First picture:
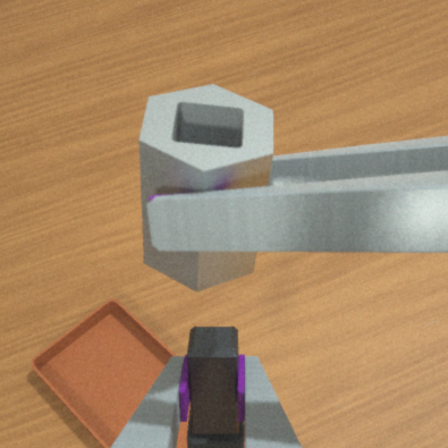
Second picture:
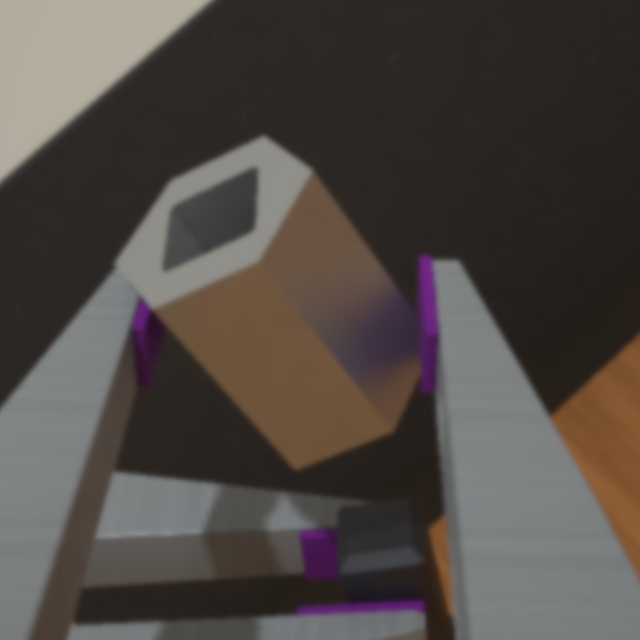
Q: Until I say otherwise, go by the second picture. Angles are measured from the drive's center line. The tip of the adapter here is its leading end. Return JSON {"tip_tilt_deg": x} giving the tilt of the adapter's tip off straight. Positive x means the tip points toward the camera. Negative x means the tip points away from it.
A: {"tip_tilt_deg": -2.9}

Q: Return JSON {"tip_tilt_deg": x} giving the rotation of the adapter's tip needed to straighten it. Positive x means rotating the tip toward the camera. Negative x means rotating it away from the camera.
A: {"tip_tilt_deg": 2.9}

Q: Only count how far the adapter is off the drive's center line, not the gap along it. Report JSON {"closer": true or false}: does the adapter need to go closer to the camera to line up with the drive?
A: {"closer": true}

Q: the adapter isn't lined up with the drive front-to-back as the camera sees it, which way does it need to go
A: forward, toward the camera

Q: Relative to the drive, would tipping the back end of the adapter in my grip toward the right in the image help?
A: Yes

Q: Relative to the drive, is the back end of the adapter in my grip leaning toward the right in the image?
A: No
